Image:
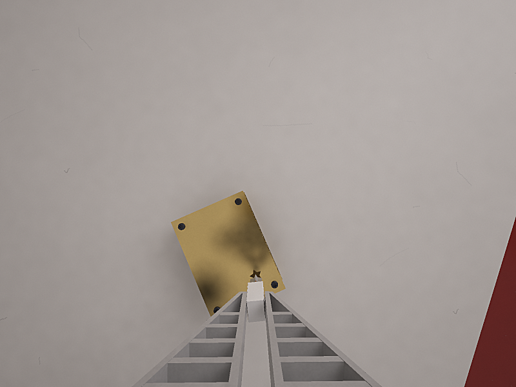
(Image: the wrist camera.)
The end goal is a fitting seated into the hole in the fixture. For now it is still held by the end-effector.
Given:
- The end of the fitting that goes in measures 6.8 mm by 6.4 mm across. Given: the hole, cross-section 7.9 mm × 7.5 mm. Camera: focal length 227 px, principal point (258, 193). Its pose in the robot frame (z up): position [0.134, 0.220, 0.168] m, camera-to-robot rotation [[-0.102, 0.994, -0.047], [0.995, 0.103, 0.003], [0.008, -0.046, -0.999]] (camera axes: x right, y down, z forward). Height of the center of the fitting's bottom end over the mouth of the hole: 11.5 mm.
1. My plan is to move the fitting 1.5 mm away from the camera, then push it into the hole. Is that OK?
No. Twist the fitting 18° counterclockwise, as seen from its back end. Then make that move, and push it straight in.
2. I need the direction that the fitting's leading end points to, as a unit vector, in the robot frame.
[-0.03, 0.00, -1.00]
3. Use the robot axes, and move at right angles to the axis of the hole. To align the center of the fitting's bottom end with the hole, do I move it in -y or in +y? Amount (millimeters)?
0.1 mm +y
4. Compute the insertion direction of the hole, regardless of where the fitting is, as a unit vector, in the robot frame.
[0.00, 0.00, -1.00]
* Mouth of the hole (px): (256, 275)
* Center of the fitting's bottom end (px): (256, 279)
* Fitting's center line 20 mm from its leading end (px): (256, 293)
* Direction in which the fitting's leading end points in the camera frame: [-0.01, 0.02, 1.00]
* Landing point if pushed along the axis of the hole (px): (256, 273)
